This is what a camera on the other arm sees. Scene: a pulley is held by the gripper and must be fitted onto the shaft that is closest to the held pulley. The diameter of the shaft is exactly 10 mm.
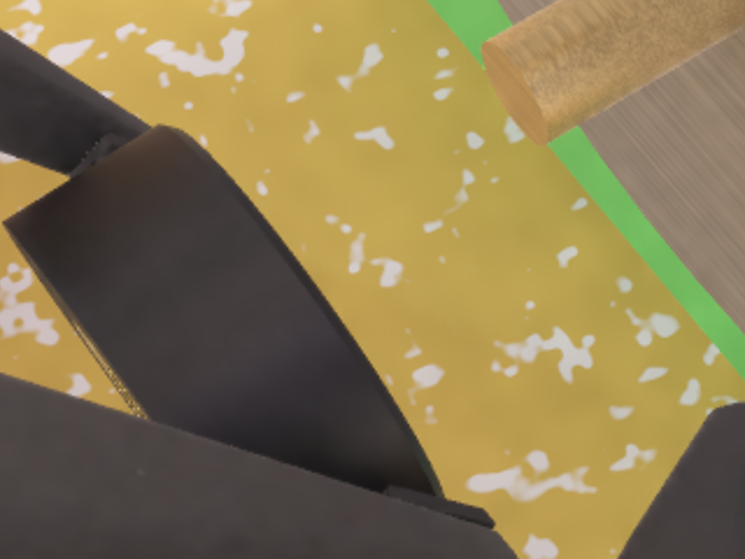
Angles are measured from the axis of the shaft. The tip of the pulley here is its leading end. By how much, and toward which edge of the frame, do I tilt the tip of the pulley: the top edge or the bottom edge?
4° toward the bottom edge
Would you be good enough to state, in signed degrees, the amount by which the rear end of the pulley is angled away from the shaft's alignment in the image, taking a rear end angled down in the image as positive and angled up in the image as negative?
+4°
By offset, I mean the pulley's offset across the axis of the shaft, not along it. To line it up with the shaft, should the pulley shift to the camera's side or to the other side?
the other side
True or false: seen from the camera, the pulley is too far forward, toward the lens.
True
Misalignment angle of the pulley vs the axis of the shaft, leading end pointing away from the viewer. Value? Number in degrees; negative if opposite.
-1
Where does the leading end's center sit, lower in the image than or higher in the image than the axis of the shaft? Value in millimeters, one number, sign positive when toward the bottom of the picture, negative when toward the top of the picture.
7.2
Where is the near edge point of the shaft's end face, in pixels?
(527, 84)
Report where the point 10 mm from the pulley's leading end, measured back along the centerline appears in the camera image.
(191, 400)
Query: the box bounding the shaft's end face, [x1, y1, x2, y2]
[481, 41, 548, 145]
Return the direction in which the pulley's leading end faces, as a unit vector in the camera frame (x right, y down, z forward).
[0.76, -0.55, 0.35]
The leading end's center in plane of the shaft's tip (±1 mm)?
no
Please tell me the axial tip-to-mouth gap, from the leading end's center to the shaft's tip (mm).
25.3 mm
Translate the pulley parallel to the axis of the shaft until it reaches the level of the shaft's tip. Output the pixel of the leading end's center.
(587, 153)
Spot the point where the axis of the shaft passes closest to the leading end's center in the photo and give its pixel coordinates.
(244, 249)
